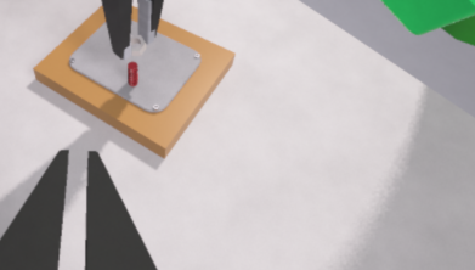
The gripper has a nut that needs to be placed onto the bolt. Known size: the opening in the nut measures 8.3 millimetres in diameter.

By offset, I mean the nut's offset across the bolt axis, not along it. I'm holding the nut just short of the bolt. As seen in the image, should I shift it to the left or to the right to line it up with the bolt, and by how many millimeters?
To the left, 2.6 mm
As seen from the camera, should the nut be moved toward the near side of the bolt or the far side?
near
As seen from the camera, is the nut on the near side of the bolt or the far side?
far
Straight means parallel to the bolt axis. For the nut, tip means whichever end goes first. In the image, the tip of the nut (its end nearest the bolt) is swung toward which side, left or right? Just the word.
right
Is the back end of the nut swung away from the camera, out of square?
No
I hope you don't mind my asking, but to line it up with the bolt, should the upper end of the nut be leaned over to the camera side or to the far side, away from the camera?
Far side
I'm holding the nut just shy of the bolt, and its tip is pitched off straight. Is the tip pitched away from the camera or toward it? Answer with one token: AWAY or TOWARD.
AWAY
